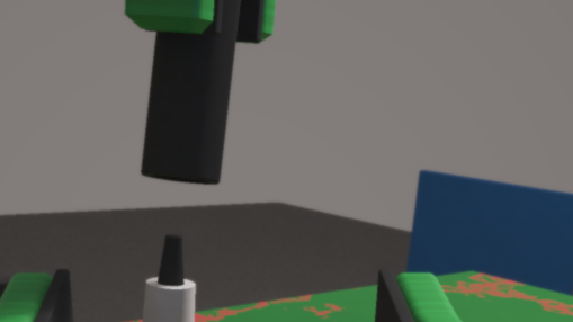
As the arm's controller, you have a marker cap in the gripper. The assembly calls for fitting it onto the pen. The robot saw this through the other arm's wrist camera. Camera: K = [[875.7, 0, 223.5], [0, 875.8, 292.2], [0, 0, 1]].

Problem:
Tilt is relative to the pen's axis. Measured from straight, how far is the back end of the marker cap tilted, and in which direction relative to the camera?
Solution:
11°, away from the camera

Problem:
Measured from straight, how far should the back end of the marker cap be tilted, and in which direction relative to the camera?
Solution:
11°, toward the camera

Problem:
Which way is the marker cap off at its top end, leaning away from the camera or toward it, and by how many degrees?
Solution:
Away from the camera, 11°

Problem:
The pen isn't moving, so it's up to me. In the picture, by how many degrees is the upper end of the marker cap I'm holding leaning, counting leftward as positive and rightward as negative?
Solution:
-3°

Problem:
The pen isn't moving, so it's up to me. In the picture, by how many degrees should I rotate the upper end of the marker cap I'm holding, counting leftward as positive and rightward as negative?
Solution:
3°

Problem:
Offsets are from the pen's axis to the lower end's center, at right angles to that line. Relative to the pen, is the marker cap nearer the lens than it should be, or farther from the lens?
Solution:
Farther

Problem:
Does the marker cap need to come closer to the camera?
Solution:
Yes.
